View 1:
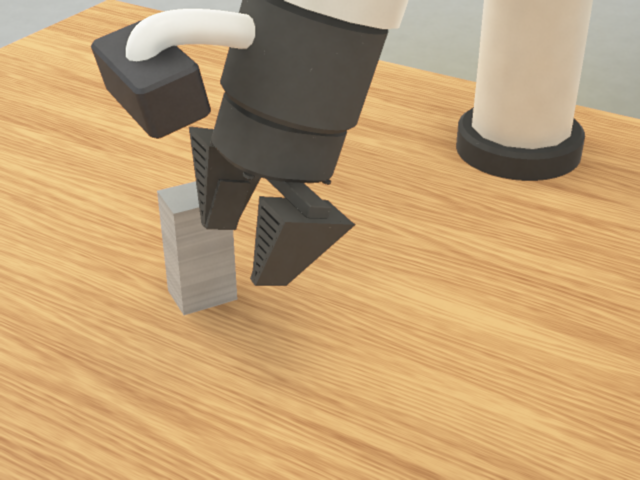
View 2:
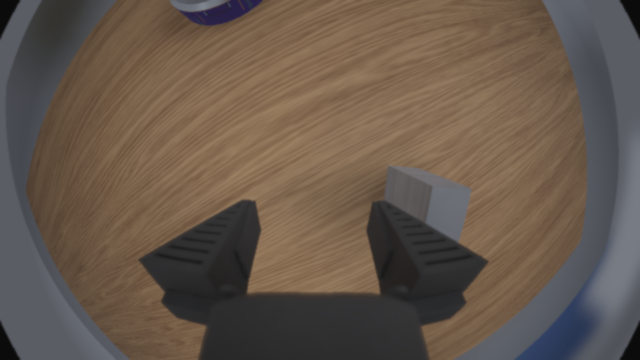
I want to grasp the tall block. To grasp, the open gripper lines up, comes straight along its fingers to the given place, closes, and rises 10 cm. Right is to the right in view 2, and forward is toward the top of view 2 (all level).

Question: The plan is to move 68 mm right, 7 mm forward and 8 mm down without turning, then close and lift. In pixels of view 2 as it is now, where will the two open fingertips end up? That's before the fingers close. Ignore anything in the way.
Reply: [407, 194] and [478, 192]

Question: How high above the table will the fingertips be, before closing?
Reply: 63 mm

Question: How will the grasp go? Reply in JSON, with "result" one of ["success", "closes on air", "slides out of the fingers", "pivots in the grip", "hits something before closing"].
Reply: {"result": "success"}

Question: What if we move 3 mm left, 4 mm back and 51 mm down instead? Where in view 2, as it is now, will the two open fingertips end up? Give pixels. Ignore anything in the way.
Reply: [273, 192] and [345, 193]

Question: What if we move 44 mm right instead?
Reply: [361, 215] and [452, 211]

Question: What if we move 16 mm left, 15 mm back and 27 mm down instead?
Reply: [244, 223] and [326, 225]

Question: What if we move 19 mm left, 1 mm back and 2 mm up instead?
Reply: [217, 219] and [325, 222]

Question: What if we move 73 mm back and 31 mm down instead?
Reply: [281, 295] and [348, 295]

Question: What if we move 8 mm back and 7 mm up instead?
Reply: [256, 240] and [371, 241]

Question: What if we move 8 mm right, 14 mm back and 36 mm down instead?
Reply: [288, 215] and [366, 215]

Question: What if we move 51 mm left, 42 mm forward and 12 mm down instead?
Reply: [170, 125] and [253, 118]
